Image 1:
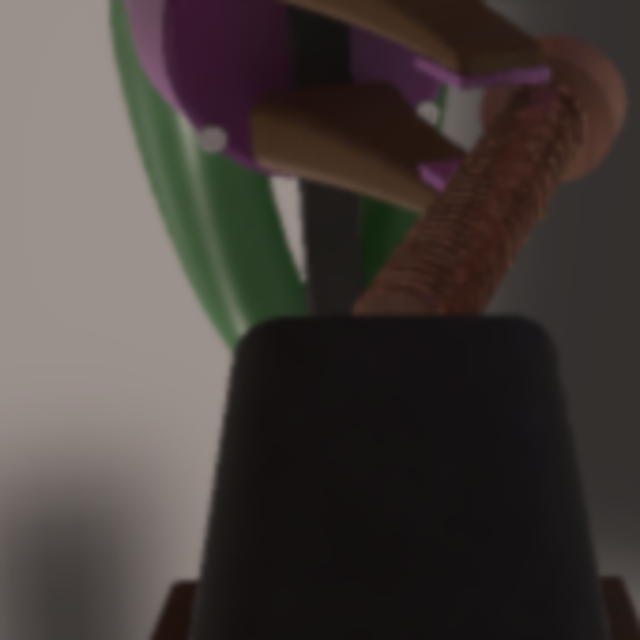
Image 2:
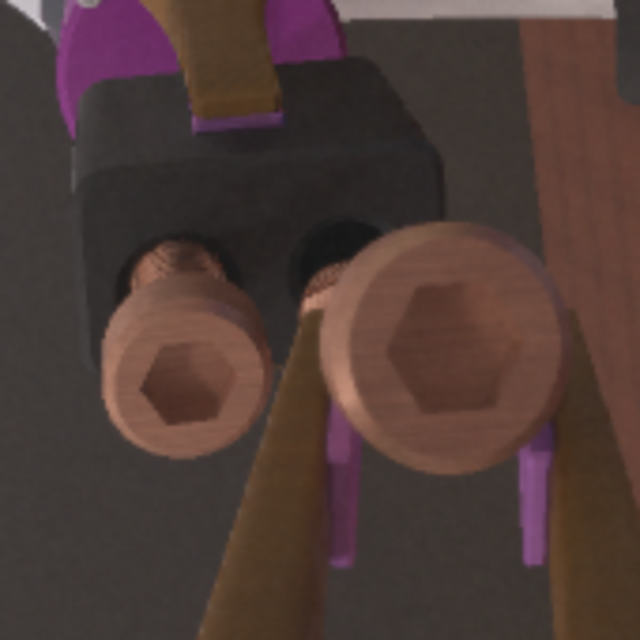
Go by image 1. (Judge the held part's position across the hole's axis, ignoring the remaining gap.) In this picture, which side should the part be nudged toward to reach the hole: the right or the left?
It should be nudged toward the left.
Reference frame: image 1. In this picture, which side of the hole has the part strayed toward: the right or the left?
It has strayed toward the right.
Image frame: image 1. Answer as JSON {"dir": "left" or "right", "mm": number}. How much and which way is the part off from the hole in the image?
{"dir": "right", "mm": 3.1}
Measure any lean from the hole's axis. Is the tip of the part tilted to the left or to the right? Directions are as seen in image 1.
The tip is tilted to the left.
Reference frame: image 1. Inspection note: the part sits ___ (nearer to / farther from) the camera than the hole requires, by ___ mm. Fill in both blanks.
Farther from, 2.9 mm
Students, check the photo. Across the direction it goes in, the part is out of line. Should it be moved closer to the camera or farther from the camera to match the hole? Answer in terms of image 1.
Closer
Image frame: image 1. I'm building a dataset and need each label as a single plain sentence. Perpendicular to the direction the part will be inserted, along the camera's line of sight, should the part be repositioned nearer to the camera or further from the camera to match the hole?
It should be repositioned nearer to the camera.
